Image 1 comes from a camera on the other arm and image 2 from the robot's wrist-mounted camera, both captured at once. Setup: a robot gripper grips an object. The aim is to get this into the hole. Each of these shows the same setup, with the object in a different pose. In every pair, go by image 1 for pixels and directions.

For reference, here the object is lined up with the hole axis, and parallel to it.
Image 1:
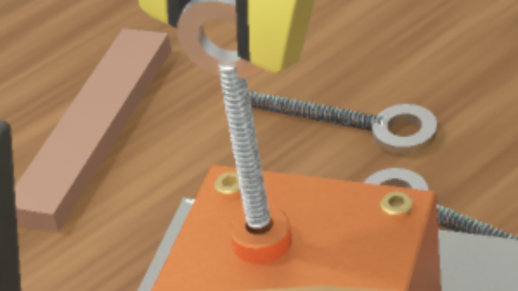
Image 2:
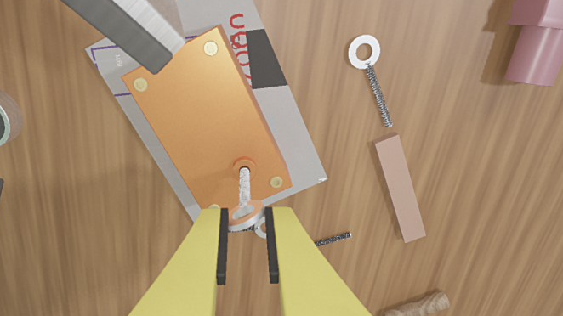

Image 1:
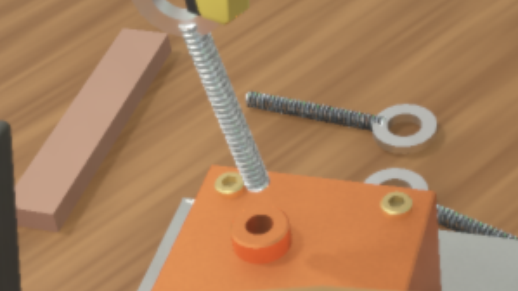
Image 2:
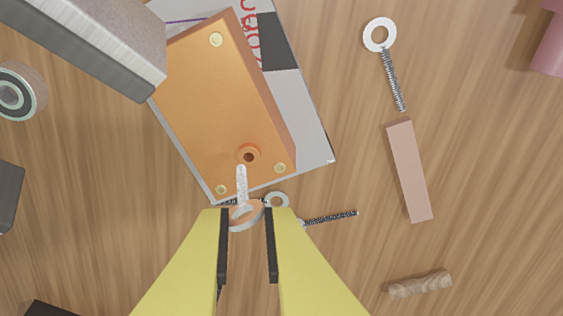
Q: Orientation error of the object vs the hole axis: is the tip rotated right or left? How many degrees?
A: right, 10 deg

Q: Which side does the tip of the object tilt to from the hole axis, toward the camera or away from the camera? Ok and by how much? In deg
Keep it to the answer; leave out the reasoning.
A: toward, 2 deg

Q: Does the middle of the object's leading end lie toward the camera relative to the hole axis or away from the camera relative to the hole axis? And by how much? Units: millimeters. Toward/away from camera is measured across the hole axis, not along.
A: toward, 1.9 mm
